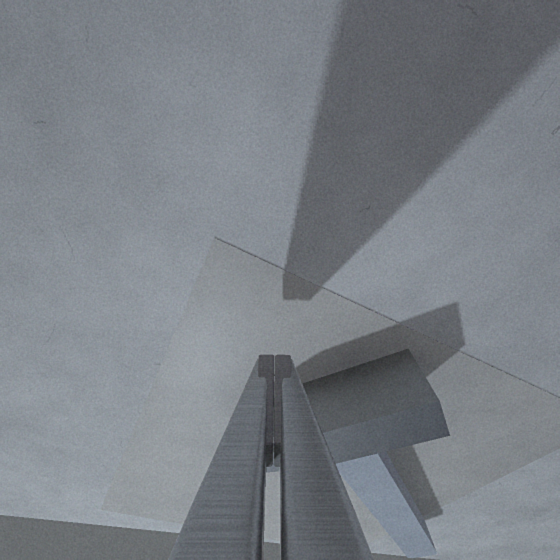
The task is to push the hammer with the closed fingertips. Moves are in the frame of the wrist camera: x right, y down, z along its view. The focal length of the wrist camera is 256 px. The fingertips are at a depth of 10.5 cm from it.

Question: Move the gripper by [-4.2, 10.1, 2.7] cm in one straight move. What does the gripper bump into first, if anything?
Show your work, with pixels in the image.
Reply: Path of the gripper's tip: [274, 365] to [195, 544]
Height above the table: 2.3 cm to 5.1 cm
Nothing is in the way.
Answer: Nothing
